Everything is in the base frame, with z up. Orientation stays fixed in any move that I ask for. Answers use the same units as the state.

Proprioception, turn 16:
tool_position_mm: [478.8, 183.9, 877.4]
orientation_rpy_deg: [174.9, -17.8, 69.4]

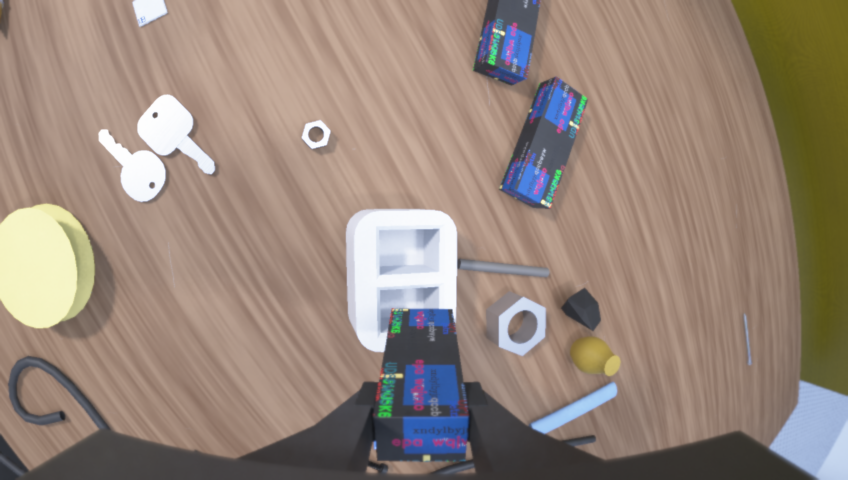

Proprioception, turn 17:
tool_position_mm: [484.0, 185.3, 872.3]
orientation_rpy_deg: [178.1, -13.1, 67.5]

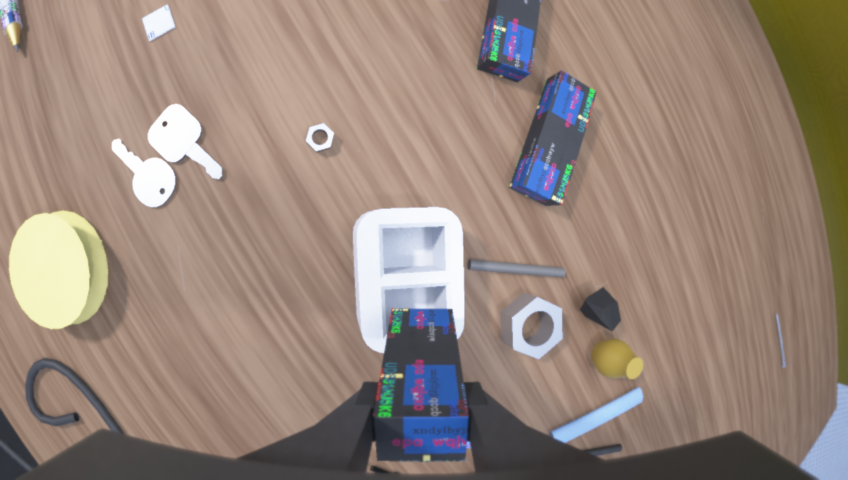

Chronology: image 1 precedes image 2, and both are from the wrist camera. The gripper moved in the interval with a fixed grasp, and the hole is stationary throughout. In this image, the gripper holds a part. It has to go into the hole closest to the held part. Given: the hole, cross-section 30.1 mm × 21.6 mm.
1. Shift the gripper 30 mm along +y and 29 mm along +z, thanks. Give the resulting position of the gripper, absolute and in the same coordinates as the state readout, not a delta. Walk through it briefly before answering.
Now at [484.0, 185.3, 872.3]
Move by [0.0, 30.0, 29.0]
x: 484.0 + 0.0 = 484.0
y: 185.3 + 30.0 = 215.3
z: 872.3 + 29.0 = 901.3
Answer: [484.0, 215.3, 901.3]
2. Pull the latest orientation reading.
[178.1, -13.1, 67.5]
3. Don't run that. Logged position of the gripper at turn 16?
[478.8, 183.9, 877.4]
